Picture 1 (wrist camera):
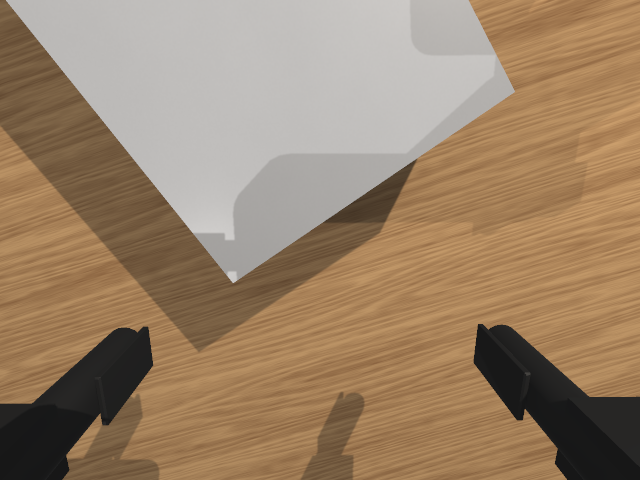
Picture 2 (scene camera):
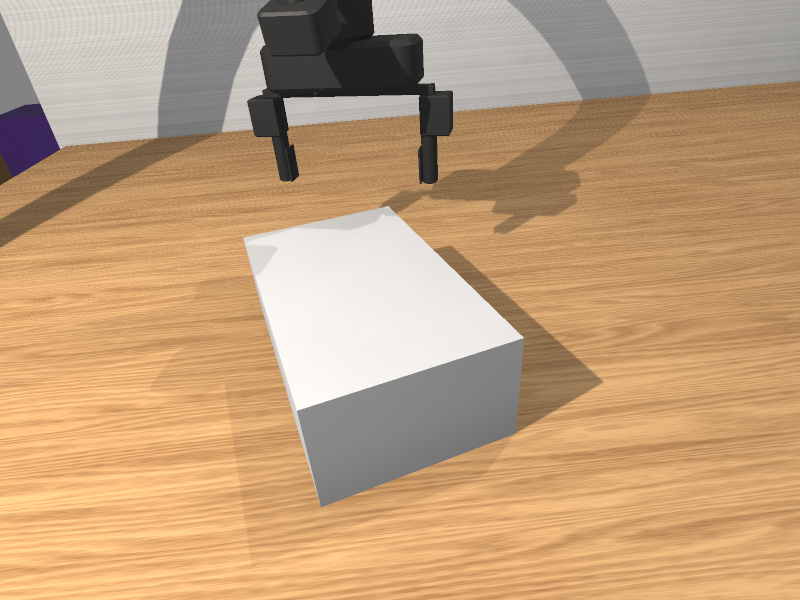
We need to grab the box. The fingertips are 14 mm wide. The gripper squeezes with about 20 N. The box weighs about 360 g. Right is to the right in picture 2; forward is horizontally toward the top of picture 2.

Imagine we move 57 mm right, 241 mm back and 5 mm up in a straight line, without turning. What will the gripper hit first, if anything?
Nothing
